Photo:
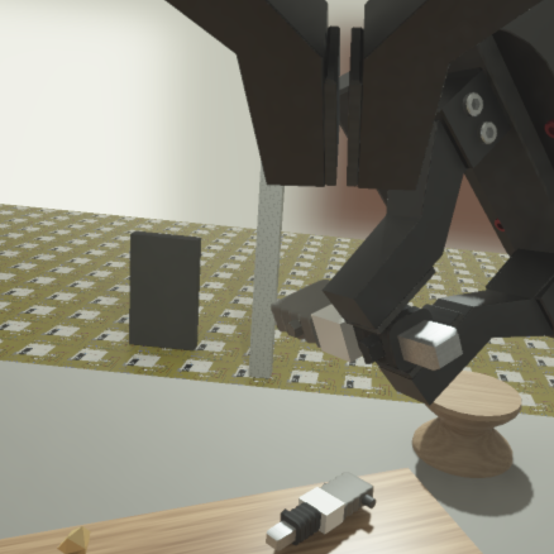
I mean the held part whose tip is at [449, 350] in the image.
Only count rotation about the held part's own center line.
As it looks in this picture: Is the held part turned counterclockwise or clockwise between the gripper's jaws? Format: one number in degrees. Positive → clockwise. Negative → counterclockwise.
20
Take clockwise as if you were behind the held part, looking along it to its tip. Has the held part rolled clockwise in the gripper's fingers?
no
